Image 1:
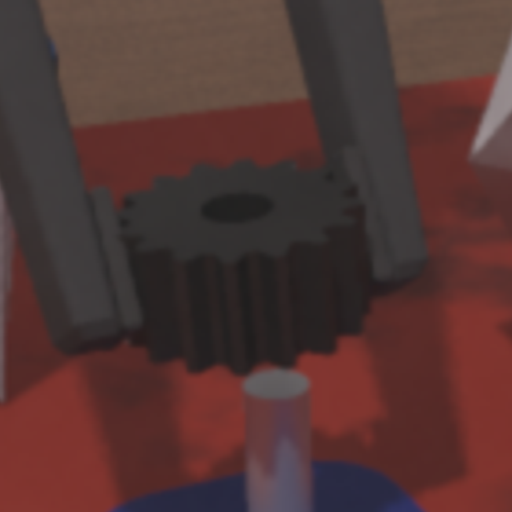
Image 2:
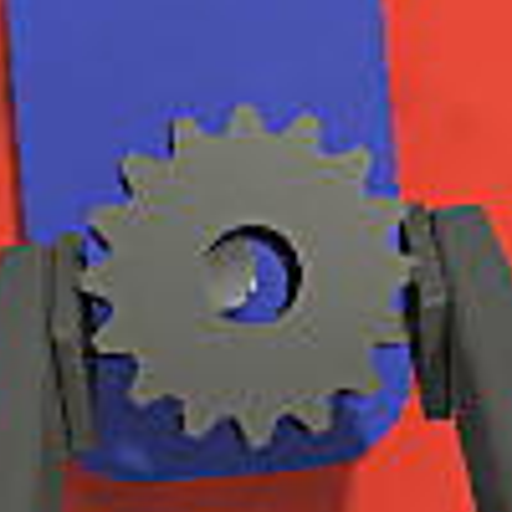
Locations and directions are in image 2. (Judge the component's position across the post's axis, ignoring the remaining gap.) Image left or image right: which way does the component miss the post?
Image right
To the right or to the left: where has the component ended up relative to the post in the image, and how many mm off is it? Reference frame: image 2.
To the right, 2.4 mm
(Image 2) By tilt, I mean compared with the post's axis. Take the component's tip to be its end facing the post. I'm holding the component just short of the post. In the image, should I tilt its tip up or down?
Up
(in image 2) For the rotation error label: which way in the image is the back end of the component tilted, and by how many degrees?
Right, 4°
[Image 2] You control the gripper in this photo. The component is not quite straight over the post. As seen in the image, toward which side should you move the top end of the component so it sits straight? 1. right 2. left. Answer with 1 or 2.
2
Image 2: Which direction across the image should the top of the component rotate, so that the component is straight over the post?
Left
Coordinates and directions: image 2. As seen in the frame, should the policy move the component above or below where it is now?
Above
